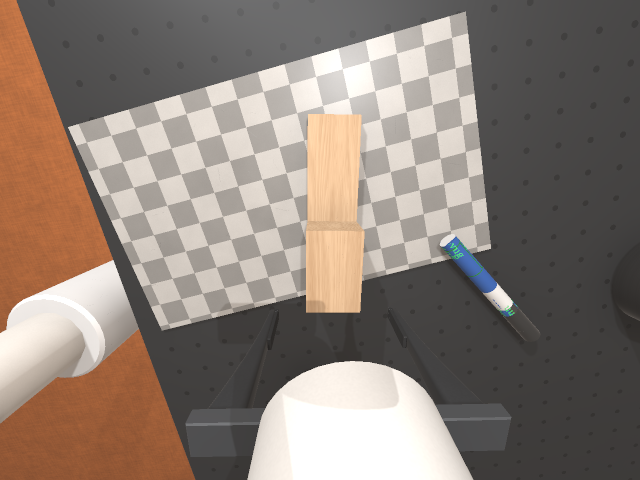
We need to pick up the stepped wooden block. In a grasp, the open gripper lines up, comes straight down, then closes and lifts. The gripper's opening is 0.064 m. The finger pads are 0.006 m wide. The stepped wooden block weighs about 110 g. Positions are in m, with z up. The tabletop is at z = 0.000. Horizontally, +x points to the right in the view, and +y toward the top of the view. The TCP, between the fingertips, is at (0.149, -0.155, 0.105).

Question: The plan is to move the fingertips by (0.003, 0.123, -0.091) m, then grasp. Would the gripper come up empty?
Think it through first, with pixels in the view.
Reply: Open fingertips: (291, 117) and (371, 116)
Their height above the table: 0.014 m
Way in: clear.
Between the pads: nothing. They close 0.003 m short of it.
Answer: Yes.

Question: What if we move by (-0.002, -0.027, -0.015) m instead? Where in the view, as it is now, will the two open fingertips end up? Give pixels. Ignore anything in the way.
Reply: (279, 338) and (375, 337)

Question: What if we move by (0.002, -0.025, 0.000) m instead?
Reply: (283, 350) and (388, 349)
